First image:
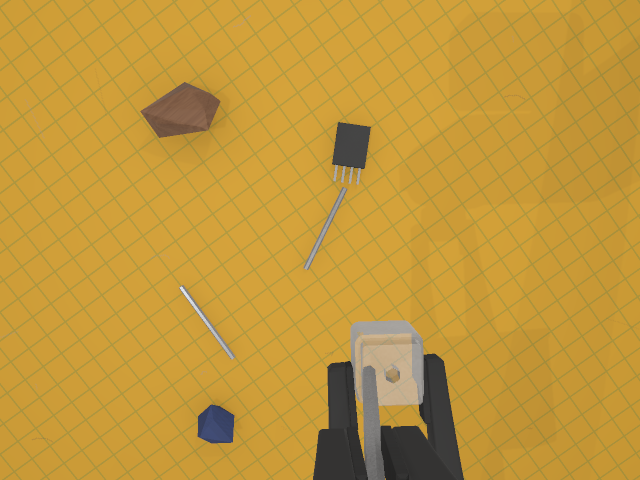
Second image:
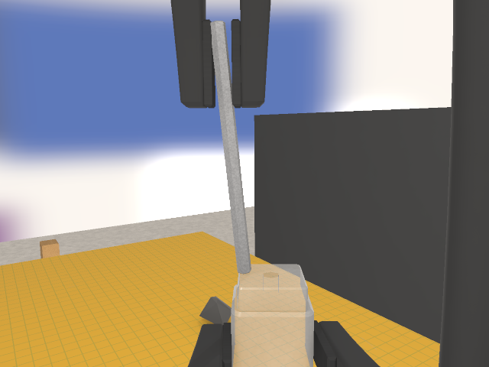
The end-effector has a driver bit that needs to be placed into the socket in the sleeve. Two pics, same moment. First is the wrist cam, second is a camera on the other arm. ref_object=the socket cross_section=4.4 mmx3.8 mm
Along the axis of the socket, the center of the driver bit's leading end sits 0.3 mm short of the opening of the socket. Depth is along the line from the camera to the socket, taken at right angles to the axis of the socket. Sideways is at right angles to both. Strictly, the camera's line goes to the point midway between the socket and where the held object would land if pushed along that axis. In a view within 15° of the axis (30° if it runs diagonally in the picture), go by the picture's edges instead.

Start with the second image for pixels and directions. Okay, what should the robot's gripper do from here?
Swing the driver bit's tail end 5 degrees right and 4 degrees away from the camera, pivoting on its tip. Roll it 12 degrees counterclockwise, as seen from its tail end. Shift the driver bit 6.6 mm right and 1.5 mm towards the camera. Then slide it straight in.
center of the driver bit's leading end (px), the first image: x=368, y=371
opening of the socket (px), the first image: x=393, y=375
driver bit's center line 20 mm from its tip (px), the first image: x=370, y=404
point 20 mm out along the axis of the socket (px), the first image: x=406, y=403
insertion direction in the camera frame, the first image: [-0.02, -0.06, 1.00]
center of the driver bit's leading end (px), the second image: x=244, y=271
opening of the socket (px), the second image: x=271, y=274
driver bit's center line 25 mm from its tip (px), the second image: x=234, y=174
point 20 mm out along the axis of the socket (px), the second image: x=271, y=195
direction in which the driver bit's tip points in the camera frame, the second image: [0.10, 0.98, 0.19]
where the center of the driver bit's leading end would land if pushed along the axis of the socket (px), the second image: x=244, y=272
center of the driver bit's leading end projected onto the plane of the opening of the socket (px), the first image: x=368, y=370
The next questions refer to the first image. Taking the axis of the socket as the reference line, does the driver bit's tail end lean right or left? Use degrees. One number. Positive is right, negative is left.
-6
